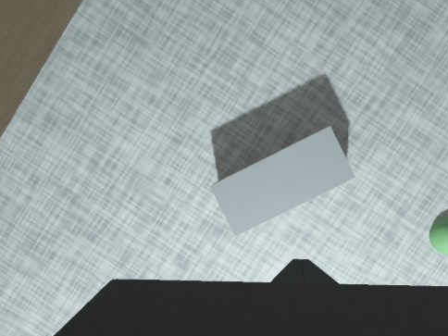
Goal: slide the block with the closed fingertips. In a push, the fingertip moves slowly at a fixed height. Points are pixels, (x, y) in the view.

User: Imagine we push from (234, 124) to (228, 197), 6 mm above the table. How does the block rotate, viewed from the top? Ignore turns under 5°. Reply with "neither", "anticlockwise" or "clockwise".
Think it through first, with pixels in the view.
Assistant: In the view, it goes mostly down.
The center of mass is at (282, 179).
The push's line passes left of the center of mass.
Pushing down, left of the center of mass, turns it counterclockwise.
Answer: anticlockwise
